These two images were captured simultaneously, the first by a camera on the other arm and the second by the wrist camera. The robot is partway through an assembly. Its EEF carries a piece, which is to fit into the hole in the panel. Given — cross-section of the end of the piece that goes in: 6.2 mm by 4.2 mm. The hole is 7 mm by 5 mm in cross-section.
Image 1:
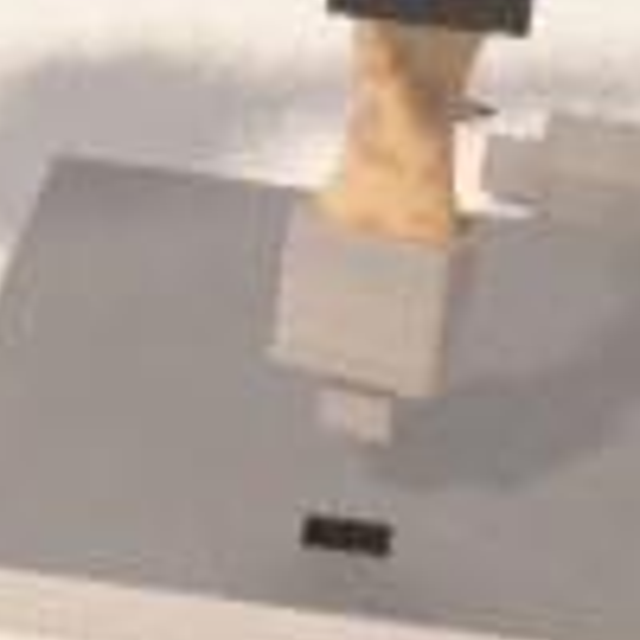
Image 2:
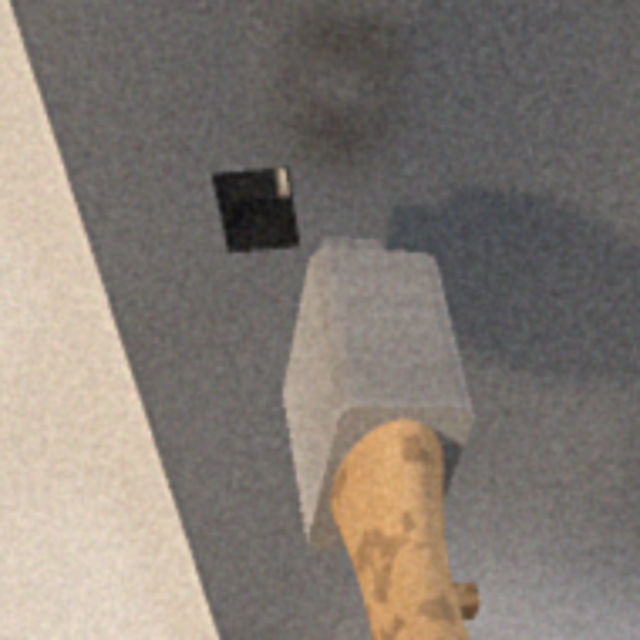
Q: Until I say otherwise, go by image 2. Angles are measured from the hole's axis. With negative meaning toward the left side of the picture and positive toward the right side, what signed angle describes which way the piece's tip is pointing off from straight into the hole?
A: -5°
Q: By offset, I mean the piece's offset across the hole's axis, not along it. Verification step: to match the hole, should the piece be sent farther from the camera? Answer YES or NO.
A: YES
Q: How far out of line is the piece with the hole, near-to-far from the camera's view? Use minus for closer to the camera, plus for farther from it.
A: -0.9 mm
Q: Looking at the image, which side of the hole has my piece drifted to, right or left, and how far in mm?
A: Right, 6.1 mm
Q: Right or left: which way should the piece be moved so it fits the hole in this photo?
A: left
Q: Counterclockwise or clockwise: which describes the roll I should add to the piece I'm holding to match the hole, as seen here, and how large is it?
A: Counterclockwise, 15°.
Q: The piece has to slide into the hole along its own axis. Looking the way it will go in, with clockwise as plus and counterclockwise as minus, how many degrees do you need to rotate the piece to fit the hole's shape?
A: -15°
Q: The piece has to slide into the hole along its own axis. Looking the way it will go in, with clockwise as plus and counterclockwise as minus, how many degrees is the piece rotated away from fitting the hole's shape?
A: +15°
